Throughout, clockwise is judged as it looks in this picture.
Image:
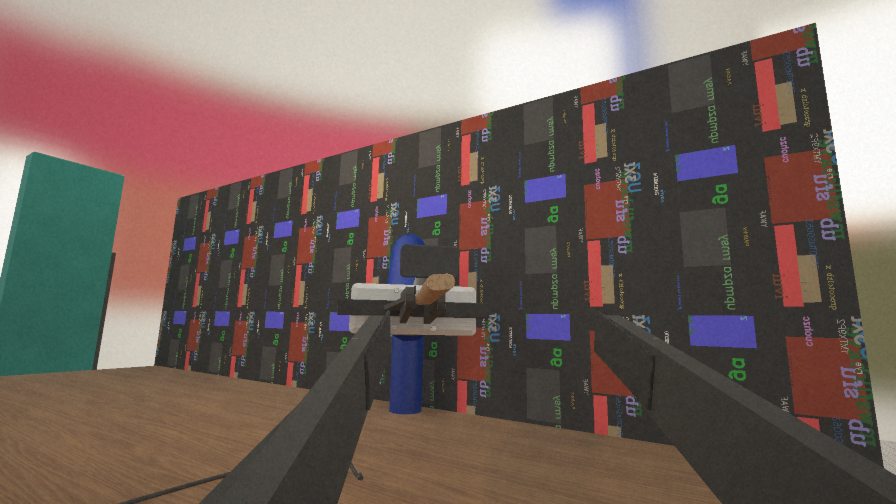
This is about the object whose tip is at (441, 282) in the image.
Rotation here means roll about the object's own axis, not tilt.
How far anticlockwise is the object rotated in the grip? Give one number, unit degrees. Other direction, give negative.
6
